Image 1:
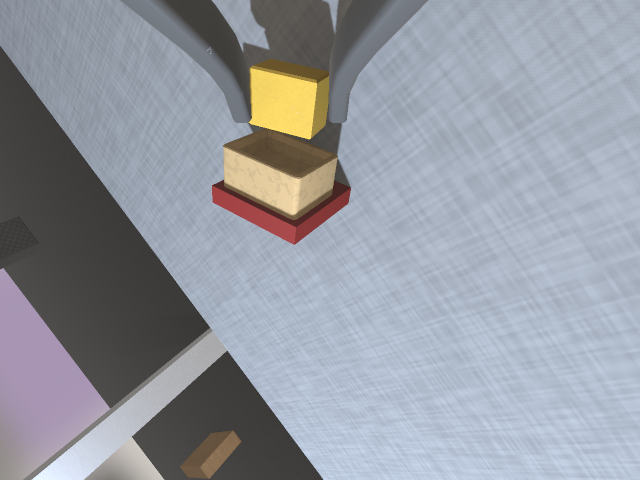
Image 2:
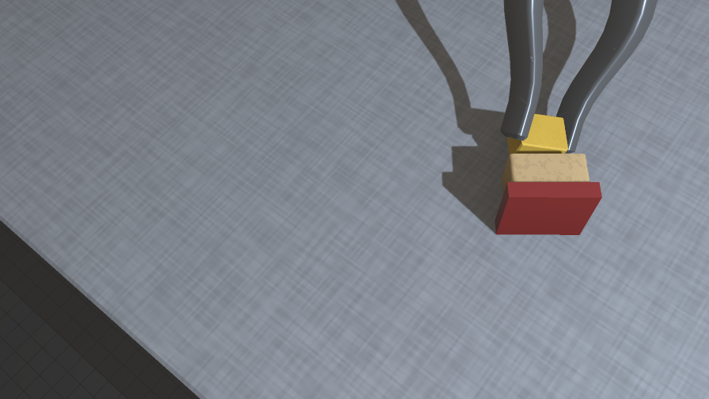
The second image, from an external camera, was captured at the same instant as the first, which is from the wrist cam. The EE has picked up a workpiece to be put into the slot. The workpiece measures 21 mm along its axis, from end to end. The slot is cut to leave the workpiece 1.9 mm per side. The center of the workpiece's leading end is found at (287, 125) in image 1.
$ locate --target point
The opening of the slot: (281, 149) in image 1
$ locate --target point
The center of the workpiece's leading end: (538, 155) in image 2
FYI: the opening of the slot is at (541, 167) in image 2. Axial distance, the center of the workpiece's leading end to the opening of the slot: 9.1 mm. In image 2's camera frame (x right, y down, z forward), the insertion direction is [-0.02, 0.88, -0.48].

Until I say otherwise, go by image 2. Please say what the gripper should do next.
Roll the workpiece 13 degrees clockwise, as seen from its tail end. Move the workpiece 2.9 mm towards the camera. Then guide it straight in.
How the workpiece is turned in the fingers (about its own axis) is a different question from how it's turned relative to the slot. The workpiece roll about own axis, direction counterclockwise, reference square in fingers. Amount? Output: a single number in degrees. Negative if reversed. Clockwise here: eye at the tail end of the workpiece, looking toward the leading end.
-20
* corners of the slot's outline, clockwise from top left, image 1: (236, 145), (268, 132), (325, 154), (296, 171)
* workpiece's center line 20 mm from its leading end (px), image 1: (291, 71)
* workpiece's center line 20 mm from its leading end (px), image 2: (534, 123)
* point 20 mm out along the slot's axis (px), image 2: (537, 134)
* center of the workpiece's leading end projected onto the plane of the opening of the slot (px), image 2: (540, 170)
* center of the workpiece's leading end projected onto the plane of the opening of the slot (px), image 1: (285, 147)
